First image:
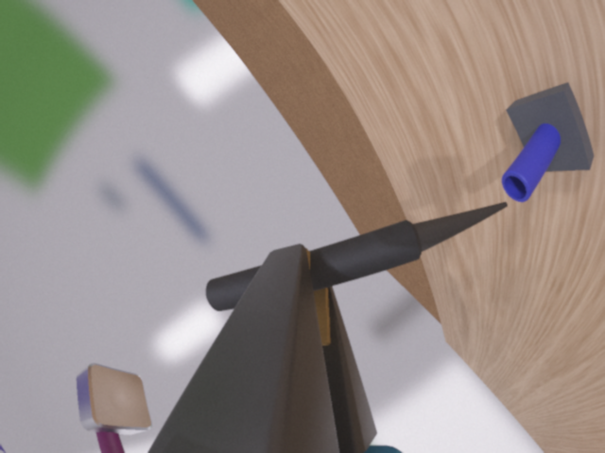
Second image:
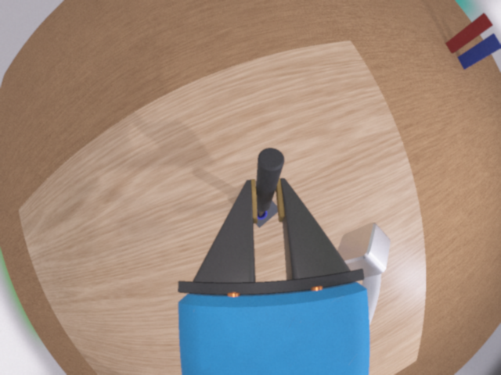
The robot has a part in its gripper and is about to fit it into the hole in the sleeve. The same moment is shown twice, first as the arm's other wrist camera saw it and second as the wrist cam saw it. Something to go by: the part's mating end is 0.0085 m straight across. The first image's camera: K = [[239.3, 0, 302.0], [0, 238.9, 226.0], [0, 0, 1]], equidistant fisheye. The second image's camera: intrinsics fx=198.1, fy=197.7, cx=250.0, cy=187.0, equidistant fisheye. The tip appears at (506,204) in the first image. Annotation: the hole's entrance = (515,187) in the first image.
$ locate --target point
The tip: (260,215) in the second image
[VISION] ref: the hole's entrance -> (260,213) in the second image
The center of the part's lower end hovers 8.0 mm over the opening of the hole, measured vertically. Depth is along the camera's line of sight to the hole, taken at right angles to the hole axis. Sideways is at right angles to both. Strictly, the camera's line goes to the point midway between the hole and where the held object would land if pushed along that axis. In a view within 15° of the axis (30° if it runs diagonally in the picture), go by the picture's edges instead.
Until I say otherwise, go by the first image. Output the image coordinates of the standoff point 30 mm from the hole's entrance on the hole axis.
(464,248)
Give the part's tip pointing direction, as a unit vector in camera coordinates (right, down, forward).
[0.92, -0.31, -0.23]
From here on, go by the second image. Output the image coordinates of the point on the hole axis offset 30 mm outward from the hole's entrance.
(261,218)
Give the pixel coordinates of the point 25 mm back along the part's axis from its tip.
(261,207)
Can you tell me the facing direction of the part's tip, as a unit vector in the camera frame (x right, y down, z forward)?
[0.00, 0.38, 0.93]
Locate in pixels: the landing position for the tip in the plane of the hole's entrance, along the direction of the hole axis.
(260,214)
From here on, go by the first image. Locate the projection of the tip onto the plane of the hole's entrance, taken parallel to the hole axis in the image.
(516,190)
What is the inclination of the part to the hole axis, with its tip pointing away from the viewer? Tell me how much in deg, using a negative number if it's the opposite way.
-1.7
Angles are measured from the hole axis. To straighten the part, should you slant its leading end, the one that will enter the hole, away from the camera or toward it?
away
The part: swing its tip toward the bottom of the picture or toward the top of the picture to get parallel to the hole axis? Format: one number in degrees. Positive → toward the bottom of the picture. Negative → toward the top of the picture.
-22.8
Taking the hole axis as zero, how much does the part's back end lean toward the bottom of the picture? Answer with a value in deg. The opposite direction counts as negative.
-22.8
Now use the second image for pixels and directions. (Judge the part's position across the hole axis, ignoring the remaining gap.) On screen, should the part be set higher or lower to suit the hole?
higher
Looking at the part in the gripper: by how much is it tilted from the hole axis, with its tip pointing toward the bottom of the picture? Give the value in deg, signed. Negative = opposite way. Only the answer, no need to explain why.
22.7
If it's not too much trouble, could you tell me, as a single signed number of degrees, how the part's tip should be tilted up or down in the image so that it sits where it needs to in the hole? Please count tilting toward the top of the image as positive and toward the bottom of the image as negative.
+22.7°
